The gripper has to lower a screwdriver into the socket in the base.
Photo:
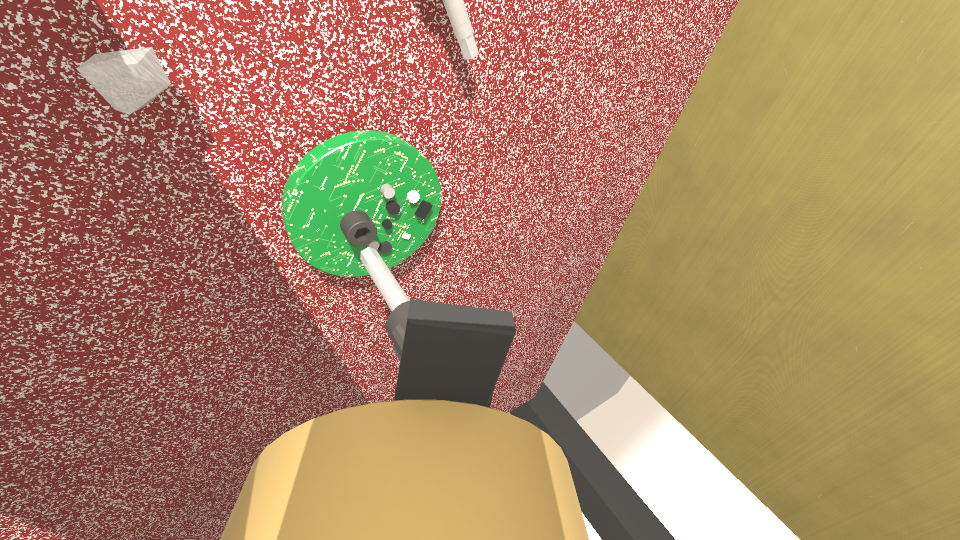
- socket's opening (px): [362, 234]
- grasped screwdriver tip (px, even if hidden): [367, 253]
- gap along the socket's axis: 17.7 mm
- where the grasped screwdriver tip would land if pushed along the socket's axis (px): [354, 233]
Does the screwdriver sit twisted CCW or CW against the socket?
It sits twisted 23° CCW.
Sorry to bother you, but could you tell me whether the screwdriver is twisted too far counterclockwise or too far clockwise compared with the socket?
Counterclockwise
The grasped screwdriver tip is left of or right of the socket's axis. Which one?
left
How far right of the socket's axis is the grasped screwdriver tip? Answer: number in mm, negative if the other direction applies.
-3.0
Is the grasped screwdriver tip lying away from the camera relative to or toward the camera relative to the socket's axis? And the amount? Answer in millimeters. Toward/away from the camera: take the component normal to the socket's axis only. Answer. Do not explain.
toward, 3.4 mm
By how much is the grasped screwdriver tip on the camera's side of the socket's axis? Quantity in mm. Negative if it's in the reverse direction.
3.4
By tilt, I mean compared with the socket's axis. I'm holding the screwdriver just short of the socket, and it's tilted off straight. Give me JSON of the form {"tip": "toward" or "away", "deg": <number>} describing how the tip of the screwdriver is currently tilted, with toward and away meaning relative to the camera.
{"tip": "away", "deg": 3}
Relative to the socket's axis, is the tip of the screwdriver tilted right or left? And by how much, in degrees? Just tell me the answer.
0°
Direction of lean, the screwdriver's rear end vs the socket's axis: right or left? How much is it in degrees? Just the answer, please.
0°
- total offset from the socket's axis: 4.5 mm
